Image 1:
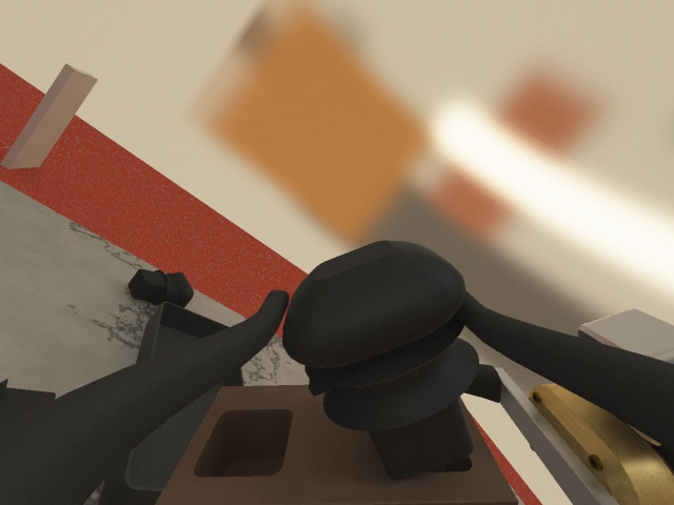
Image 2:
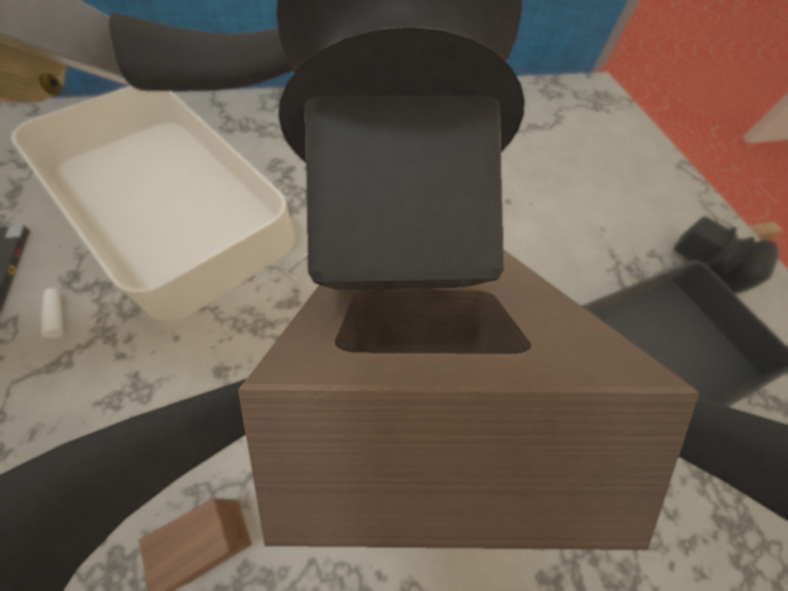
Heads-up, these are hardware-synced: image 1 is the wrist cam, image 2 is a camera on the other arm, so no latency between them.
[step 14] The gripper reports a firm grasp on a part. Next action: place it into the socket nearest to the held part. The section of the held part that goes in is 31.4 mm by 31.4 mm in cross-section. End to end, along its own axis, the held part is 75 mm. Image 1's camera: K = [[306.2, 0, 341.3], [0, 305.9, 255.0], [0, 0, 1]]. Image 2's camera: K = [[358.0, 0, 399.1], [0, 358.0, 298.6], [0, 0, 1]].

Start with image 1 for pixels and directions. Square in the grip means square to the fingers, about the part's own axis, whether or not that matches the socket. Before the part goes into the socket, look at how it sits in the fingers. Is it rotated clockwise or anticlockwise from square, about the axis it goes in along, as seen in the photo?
It's rotated anticlockwise from square.
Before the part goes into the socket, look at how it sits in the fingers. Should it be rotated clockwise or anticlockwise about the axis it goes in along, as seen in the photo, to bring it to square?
It should be rotated clockwise.
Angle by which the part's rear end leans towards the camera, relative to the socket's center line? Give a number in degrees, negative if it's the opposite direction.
8
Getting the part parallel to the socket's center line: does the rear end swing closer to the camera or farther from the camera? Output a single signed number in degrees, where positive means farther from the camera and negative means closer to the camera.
8
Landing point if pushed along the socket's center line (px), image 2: [403, 313]
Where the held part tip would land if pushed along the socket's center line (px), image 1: [419, 445]
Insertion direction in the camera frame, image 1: [0.02, 0.97, 0.24]
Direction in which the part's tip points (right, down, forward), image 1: [0.36, 0.90, 0.26]
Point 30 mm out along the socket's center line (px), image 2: [432, 149]
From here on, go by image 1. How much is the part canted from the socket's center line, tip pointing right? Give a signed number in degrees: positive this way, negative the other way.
19
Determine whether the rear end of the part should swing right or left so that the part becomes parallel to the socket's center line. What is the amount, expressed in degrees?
Right, 19 deg
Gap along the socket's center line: 5.7 mm
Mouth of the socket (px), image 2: [427, 314]
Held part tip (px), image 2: [403, 285]
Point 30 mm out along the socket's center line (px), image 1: [422, 370]
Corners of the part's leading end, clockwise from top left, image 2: [308, 282], [504, 278], [463, 287], [336, 290]
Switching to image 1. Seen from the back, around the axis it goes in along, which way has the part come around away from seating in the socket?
Counterclockwise
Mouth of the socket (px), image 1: [418, 435]
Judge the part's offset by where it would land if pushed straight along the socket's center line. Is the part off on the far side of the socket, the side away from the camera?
No
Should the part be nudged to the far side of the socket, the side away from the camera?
Yes
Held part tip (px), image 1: [420, 433]
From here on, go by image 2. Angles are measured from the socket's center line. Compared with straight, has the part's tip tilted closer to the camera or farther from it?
Closer to the camera.
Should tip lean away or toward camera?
away
